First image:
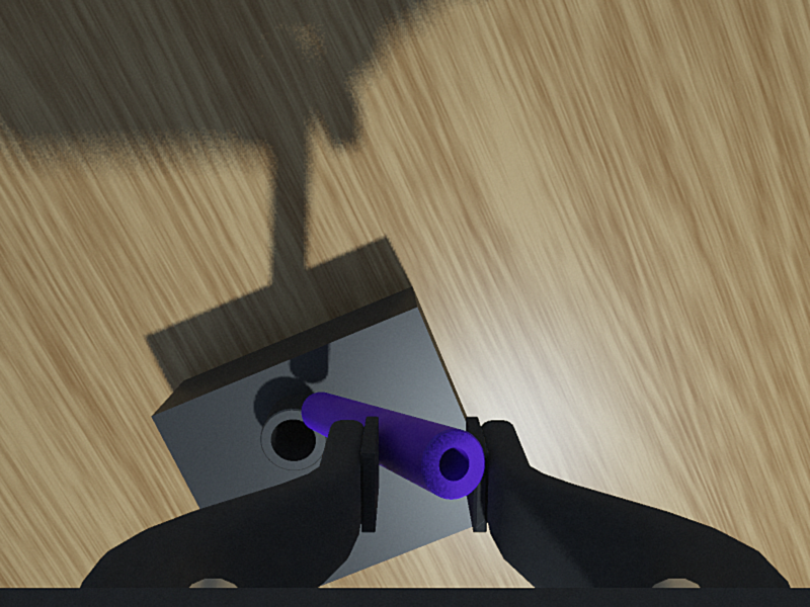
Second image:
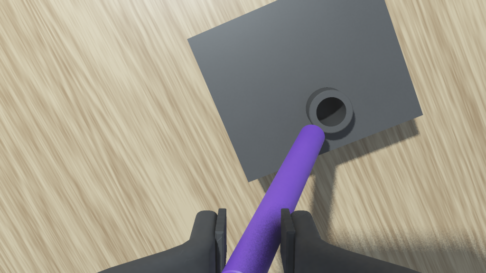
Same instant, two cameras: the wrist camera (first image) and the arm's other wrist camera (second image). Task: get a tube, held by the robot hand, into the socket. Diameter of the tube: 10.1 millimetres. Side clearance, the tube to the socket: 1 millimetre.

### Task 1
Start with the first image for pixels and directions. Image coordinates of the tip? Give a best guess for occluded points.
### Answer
(320, 411)
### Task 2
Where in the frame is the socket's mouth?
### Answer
(293, 440)
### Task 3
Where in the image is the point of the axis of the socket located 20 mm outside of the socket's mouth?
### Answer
(282, 474)
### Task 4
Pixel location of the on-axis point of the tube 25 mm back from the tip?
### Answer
(346, 421)
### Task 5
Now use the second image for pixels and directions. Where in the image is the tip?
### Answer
(312, 136)
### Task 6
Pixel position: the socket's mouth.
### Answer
(331, 111)
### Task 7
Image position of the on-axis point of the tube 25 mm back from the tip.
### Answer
(297, 166)
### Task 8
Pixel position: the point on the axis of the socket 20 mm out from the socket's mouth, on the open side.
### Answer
(340, 120)
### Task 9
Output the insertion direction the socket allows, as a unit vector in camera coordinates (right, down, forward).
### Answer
[0.03, -0.20, 0.98]
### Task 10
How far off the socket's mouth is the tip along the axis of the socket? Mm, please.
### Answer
3.2 mm
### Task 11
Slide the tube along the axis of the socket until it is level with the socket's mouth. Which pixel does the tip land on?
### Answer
(311, 134)
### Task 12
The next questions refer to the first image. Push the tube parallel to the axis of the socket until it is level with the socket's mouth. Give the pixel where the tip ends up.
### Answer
(321, 407)
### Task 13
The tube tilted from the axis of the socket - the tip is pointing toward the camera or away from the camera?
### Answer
Away
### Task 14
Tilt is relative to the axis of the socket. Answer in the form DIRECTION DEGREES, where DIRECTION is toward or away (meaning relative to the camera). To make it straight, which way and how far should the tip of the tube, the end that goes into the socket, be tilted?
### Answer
toward 20
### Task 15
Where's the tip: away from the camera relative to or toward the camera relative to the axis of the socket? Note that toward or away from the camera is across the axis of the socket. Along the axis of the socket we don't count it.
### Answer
Toward
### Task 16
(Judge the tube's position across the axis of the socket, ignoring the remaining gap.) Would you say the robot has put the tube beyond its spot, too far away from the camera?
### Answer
No
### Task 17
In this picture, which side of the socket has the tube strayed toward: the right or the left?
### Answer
It has strayed toward the right.
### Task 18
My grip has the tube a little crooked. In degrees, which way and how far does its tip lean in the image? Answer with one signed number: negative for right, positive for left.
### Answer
13°
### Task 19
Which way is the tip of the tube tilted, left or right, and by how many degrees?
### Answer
Left, 13 degrees
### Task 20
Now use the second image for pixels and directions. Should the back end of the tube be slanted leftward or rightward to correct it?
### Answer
It should be slanted rightward.
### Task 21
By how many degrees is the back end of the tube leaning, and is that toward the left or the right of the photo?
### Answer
19°, toward the left.
